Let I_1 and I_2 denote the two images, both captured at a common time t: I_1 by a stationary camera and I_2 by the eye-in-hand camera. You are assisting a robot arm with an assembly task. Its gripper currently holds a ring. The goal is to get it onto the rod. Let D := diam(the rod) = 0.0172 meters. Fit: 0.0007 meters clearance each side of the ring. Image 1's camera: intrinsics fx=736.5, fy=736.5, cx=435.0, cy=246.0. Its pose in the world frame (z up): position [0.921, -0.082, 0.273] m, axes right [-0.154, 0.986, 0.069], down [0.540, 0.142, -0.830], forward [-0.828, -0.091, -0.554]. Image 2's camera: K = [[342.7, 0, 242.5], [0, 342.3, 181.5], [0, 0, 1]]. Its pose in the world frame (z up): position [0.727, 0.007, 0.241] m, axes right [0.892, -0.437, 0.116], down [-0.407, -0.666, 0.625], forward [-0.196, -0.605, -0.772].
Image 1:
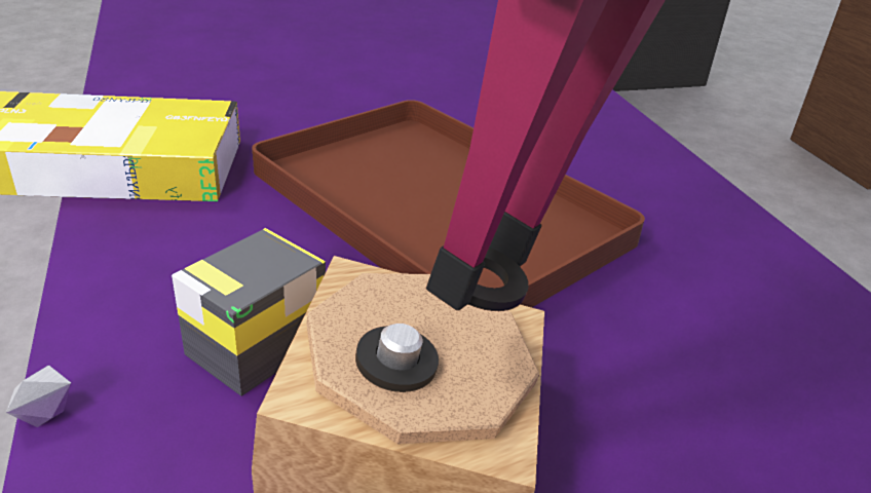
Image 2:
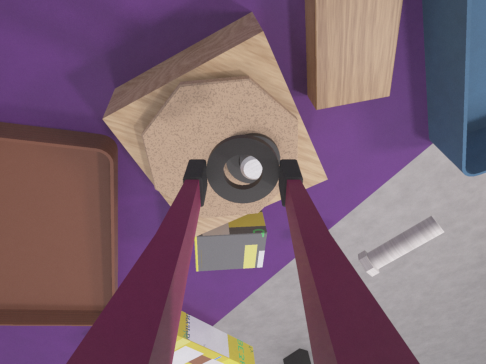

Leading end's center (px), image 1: (480, 281)
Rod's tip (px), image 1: (402, 334)
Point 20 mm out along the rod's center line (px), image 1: (411, 296)
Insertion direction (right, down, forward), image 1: [-0.20, 0.80, 0.56]
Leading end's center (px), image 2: (242, 168)
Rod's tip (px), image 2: (254, 169)
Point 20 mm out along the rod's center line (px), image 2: (257, 187)
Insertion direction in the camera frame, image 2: [-0.06, -0.53, 0.85]
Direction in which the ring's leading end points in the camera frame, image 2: [0.00, -0.48, 0.88]
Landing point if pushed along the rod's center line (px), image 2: (239, 136)
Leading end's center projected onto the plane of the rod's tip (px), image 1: (459, 352)

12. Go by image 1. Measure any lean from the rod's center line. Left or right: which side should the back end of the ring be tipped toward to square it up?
Left

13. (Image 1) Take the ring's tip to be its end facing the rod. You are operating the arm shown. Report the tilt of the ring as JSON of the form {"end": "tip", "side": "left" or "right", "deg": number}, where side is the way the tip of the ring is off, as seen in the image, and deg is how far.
{"end": "tip", "side": "left", "deg": 4}

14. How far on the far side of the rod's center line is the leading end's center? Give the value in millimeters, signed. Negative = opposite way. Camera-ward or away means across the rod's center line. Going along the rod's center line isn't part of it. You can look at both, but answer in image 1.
-1

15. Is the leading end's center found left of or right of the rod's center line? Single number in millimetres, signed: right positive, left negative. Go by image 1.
24

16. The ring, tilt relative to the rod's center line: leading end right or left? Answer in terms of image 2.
Right

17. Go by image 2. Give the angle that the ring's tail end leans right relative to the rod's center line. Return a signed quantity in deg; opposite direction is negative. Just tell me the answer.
-3

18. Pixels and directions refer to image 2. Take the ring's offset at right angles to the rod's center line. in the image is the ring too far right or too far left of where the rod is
too far left

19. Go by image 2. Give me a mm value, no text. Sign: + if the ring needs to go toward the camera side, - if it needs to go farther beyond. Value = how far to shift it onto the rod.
-23
